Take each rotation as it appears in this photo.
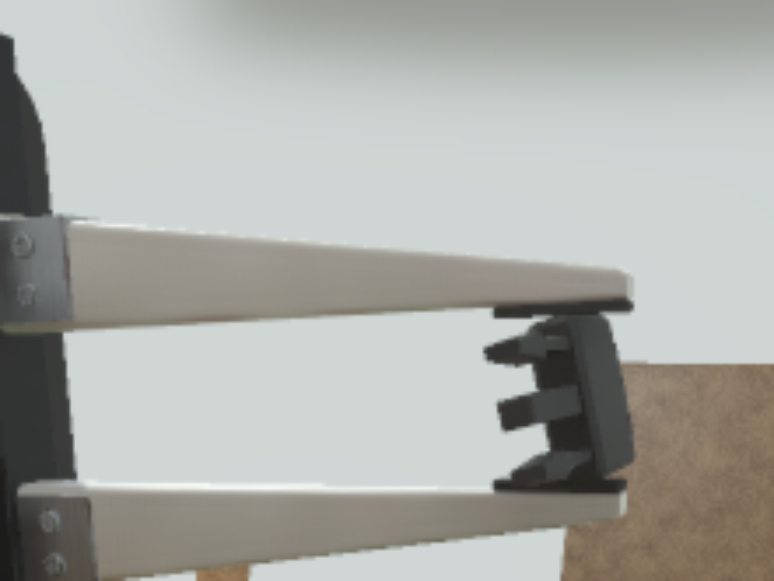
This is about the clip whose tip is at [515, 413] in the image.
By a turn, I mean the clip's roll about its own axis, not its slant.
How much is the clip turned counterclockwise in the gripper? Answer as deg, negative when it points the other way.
+13
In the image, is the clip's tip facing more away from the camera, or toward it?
toward
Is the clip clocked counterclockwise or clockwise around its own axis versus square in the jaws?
counterclockwise
